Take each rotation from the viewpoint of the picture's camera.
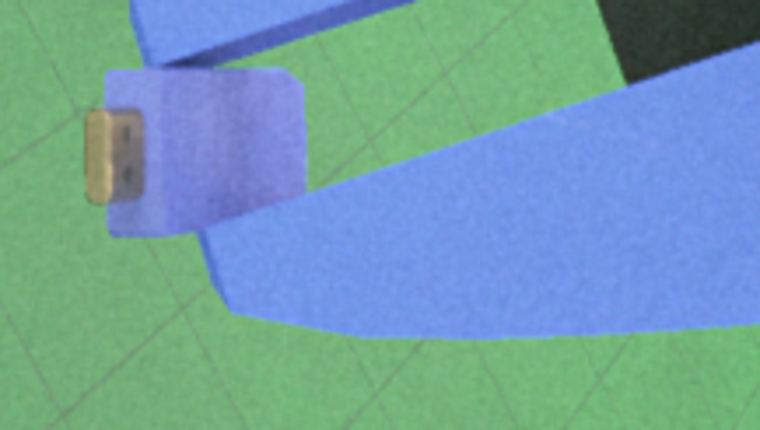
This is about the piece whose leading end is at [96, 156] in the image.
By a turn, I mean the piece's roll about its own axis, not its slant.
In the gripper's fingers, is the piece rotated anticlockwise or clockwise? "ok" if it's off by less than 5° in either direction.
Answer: Clockwise
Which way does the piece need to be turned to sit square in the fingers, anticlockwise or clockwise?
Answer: Anticlockwise
